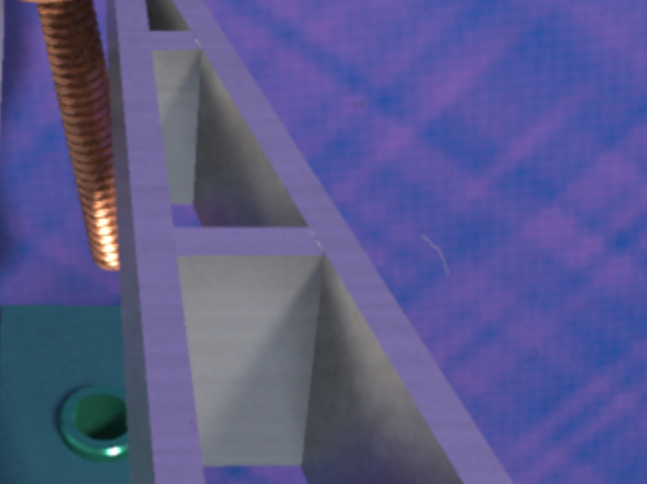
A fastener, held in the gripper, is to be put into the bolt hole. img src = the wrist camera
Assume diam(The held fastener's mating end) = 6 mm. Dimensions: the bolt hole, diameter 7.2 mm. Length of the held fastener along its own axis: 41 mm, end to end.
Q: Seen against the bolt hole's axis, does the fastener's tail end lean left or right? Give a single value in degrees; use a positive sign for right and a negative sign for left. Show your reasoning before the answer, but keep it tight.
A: Tip at (117, 253)
30 mm back along its center line: (69, 26)
If it were straight, that would be at (129, 22)
The difference has a component of 59.3 px left
At about 9.76 px/mm, that's 59.3 / 9.76 = 6.1 mm
Its tail end leans asin(6.1 / 30) = 12° that way, so its tip points right
Answer: -12
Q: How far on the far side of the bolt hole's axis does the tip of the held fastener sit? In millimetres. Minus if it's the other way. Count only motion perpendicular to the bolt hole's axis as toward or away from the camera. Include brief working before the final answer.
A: Tip at (117, 253), bolt hole at (102, 416)
Gap along the axis ≈ 25.7 mm
Pushed straight in, it lands at (109, 424)
Its miss has a component of 7.0 px toward the camera
Scale that way ≈ 6.64 px/mm
Offset = 7.0 / 6.64 = 1.1 mm
Answer: -1.1
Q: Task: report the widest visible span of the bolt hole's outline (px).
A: 60
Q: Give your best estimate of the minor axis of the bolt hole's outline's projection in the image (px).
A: 47
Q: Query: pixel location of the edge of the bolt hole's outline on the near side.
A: (101, 440)
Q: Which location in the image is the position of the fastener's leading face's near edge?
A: (117, 271)
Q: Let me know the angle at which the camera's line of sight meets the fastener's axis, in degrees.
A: 50
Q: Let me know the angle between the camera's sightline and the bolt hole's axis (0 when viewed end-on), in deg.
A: 43
